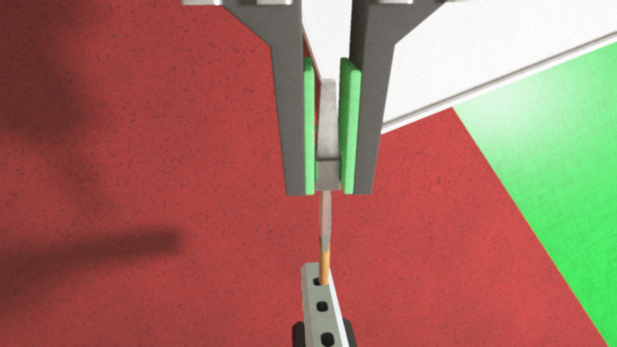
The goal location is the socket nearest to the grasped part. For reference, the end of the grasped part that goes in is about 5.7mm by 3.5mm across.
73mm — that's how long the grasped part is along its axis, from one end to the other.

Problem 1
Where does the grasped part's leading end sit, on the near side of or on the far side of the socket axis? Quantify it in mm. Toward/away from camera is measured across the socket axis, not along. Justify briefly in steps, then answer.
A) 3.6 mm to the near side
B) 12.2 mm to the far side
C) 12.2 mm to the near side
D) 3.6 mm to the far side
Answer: Tip at (323, 280), socket at (322, 306)
Gap along the axis ≈ 8.4 mm
Pushed straight in, it lands at (324, 300)
Its miss has a component of 6.0 px to the far side
Scale that way ≈ 1.68 px/mm
Offset = 6.0 / 1.68 = 3.6 mm
Final answer: D
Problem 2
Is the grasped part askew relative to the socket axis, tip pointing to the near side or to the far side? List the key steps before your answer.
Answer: If it were straight, the grasped part would be seen about 58° from end-on
It's seen about 43° from end-on
Its back end leans 58 - 43 = 15° to the near side, so its tip points to the far side
Final answer: Far side
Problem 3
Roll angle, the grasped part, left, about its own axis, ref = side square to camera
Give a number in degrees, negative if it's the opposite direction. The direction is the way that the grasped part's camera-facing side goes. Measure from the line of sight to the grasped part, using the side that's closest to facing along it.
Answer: -6
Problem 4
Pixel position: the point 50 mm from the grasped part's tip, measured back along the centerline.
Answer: (326, 158)
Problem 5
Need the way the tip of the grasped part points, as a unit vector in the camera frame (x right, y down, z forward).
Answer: [0.01, 0.88, 0.47]
